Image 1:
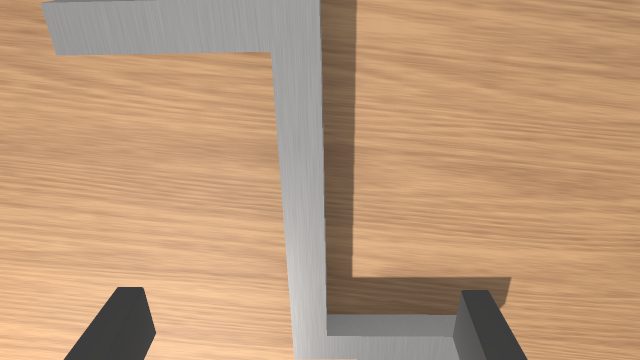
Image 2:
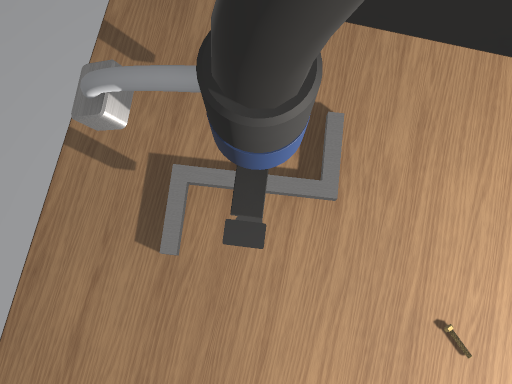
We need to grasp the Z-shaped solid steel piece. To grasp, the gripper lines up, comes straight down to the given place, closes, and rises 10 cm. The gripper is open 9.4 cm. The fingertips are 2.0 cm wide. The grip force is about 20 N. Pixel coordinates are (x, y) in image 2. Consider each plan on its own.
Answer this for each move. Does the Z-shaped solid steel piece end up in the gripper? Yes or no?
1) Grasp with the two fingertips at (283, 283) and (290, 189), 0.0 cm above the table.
No
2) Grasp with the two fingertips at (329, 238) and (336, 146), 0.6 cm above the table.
No
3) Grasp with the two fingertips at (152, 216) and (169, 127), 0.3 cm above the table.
No
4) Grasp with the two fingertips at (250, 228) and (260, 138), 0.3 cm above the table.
Yes
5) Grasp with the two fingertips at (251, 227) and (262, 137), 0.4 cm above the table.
Yes
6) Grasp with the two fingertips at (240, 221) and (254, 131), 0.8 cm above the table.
Yes
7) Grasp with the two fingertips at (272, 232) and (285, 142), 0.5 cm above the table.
Yes
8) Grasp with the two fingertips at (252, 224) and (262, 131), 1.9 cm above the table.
No
